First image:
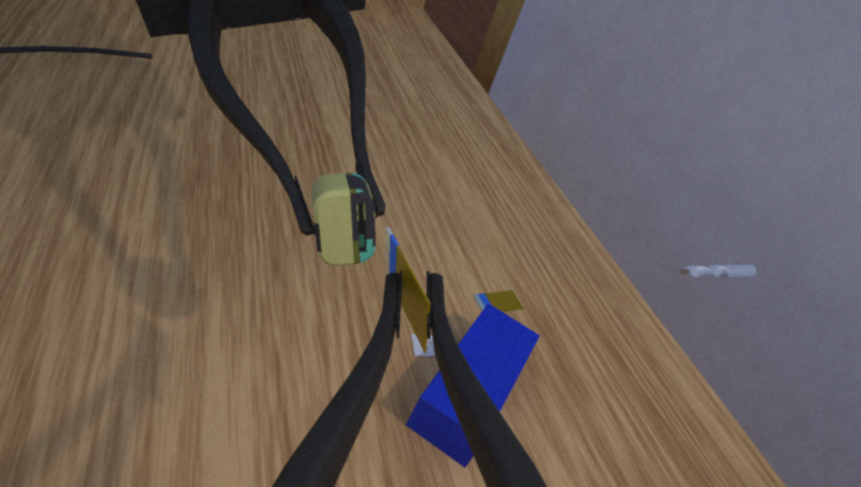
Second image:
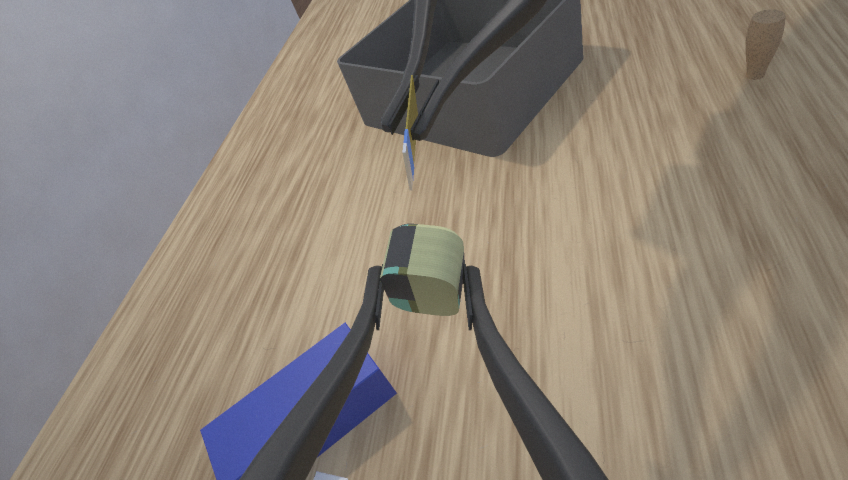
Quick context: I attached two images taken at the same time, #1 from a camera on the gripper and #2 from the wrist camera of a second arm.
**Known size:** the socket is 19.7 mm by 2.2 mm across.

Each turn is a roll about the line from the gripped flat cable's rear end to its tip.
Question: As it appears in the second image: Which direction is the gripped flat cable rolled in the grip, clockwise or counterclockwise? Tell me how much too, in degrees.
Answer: Counterclockwise, 2°
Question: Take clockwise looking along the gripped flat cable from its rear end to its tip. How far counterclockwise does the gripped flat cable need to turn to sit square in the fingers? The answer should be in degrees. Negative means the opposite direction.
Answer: 2
